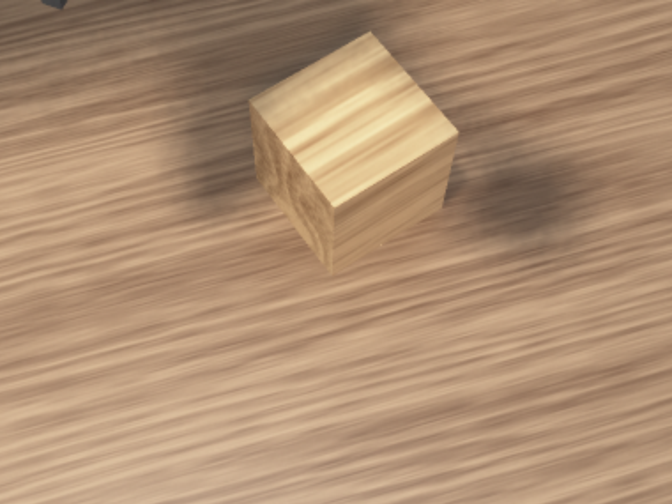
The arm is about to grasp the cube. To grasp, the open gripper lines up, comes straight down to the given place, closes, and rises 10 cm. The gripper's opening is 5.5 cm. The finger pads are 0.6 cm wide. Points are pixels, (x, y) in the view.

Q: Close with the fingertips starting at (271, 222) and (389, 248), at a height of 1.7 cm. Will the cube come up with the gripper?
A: No
